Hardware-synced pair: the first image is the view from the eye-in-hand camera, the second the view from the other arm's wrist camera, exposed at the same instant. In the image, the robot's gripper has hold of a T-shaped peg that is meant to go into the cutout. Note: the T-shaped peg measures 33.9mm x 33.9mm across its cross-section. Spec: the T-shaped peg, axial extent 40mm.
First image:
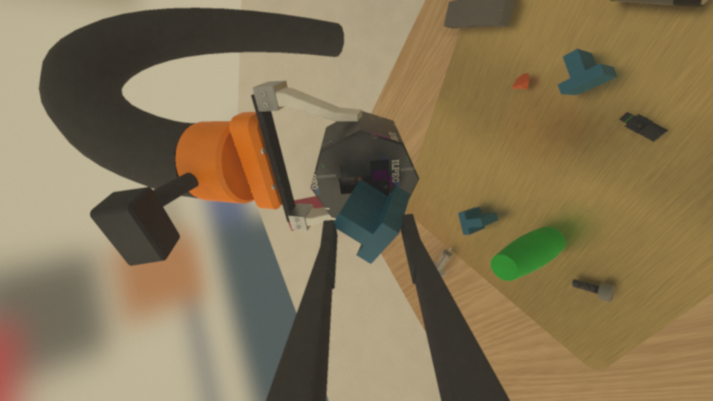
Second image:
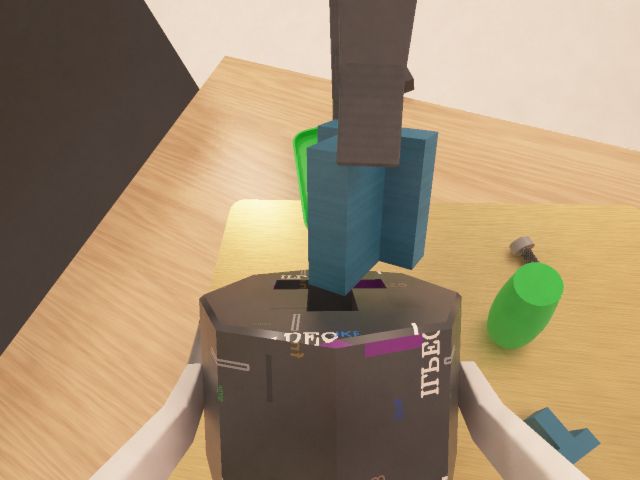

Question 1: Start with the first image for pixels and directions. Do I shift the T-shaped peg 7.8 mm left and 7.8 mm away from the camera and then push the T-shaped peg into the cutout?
Not yet. That move goes the wrong way. Tilt the T-shaped peg's tail end 19 degrees right, pivoting on its leading end. Twist it 32 degrees counterclockwise, as seen from its tail end. Move the T-shaped peg 7.8 mm left and 7.8 mm toward the camera. Then slide it straight in.
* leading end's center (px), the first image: [376, 197]
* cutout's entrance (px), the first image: [364, 184]
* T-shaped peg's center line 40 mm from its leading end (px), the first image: [359, 234]
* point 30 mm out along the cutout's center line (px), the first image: [366, 208]
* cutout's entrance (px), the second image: [330, 293]
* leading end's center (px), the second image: [353, 264]
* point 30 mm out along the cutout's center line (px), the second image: [329, 192]
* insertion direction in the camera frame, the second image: [0.01, 0.99, 0.12]
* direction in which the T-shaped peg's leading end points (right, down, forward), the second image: [0.00, 0.90, 0.44]
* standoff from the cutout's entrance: 7.1 mm
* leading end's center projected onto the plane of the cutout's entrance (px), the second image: [353, 286]
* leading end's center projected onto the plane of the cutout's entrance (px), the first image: [376, 192]

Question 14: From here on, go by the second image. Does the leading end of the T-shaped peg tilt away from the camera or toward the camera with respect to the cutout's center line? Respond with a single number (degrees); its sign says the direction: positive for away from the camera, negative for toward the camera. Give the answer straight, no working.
19

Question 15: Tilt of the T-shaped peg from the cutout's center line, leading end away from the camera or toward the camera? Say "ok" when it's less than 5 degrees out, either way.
away
